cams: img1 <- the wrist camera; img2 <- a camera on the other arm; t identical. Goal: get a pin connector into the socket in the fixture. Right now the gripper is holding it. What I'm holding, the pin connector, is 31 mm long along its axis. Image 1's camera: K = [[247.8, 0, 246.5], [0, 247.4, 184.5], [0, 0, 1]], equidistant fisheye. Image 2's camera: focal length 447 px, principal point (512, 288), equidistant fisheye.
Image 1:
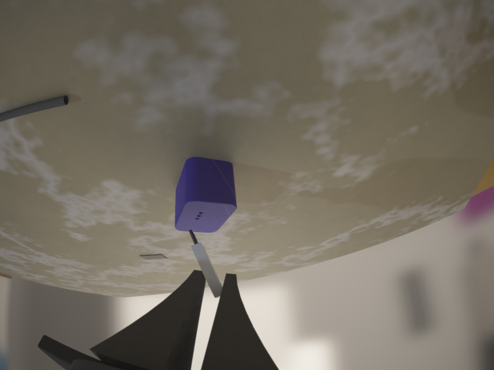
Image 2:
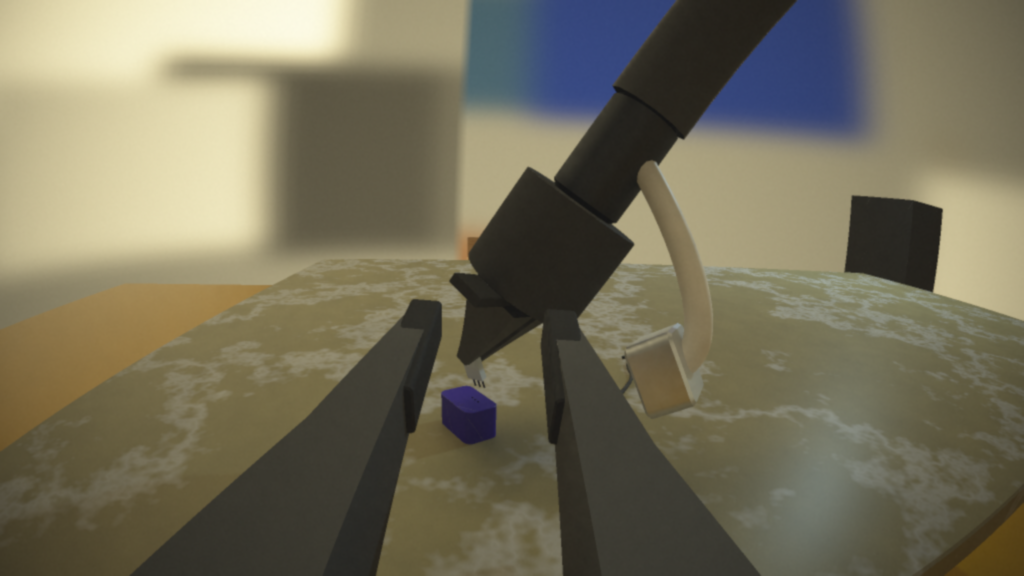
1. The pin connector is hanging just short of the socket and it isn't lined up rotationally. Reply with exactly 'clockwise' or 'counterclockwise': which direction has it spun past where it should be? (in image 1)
counterclockwise

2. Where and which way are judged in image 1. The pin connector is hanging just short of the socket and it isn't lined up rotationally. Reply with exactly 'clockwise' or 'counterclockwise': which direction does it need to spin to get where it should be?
clockwise

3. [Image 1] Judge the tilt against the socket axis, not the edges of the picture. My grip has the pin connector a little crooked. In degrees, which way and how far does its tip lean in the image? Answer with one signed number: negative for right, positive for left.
21°

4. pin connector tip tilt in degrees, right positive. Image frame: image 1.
-21

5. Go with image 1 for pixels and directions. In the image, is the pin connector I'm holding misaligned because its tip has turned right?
No

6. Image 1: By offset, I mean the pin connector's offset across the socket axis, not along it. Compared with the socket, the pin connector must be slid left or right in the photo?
Right

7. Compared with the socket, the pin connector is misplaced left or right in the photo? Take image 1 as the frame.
Left

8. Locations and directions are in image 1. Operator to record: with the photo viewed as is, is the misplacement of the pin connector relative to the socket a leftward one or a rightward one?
Leftward
